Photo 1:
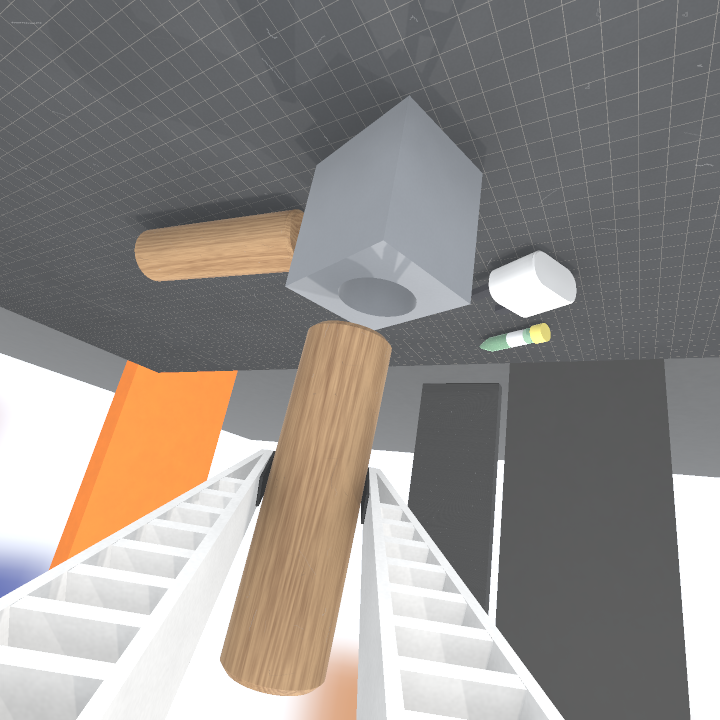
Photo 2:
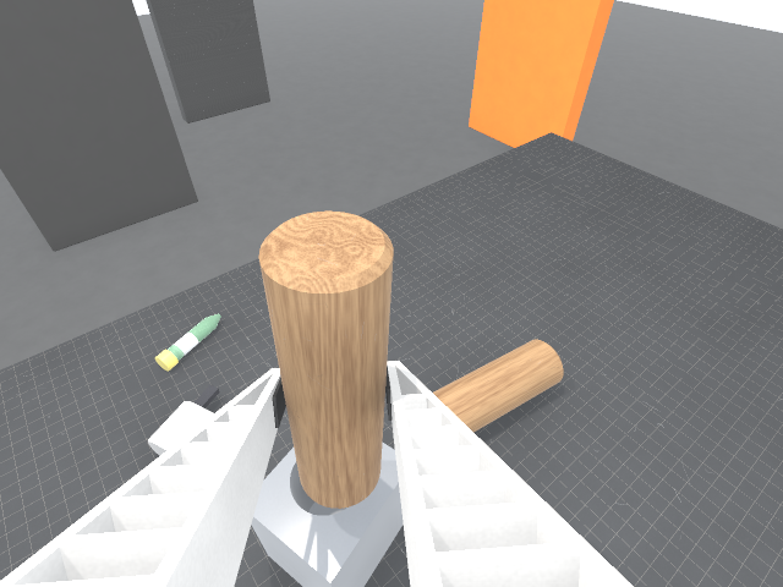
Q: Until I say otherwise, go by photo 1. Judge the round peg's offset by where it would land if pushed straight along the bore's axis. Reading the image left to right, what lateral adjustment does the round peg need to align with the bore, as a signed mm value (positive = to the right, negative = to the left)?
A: +6.9 mm

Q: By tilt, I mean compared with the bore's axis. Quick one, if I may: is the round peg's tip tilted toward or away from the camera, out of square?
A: Toward

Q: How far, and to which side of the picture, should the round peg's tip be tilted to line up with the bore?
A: 2° to the left

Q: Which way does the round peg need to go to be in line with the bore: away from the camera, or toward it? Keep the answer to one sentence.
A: It needs to go away from the camera.

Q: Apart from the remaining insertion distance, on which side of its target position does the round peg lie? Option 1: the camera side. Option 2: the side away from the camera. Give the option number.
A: 1

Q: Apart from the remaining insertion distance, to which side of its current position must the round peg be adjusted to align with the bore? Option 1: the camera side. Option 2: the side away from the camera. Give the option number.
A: 2
